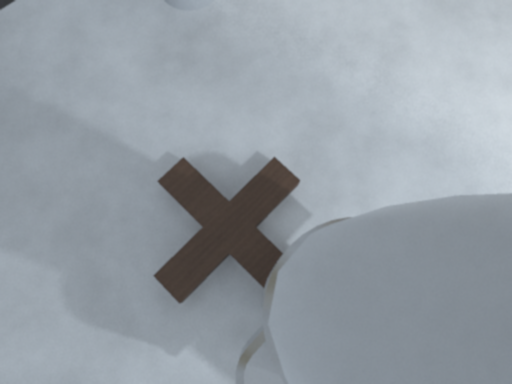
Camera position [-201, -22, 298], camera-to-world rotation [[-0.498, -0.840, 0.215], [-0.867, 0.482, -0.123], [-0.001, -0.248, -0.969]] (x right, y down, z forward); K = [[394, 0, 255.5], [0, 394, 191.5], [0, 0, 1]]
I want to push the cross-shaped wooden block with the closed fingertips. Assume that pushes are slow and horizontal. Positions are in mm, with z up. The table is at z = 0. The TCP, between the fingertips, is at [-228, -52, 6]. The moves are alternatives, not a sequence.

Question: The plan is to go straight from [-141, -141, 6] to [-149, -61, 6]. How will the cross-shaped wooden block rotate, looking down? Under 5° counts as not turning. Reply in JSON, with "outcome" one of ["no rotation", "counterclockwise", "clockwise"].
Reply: {"outcome": "no rotation"}

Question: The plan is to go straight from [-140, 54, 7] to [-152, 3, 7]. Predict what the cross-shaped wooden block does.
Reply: It slides, and turns counterclockwise by about 15° (seen from above).

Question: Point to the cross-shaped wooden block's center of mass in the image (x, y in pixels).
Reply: [229, 227]

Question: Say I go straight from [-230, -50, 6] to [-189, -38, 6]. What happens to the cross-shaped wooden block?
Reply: It slides along with almost no turn.

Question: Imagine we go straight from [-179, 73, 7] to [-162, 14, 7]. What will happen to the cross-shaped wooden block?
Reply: It slides along with almost no turn.

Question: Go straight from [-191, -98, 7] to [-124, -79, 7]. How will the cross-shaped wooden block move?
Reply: It slides, and turns counterclockwise by about 25° (seen from above).

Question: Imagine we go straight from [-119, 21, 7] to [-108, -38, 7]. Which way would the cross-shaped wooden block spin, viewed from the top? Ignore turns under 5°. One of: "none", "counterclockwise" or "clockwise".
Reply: clockwise

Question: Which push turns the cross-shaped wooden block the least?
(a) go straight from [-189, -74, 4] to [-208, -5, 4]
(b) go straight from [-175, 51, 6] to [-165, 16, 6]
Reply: (b)

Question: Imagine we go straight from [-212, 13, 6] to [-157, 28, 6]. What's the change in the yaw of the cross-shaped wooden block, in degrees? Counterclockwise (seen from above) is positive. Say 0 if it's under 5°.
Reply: -24

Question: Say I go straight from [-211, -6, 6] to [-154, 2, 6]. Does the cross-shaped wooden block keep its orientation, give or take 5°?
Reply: No
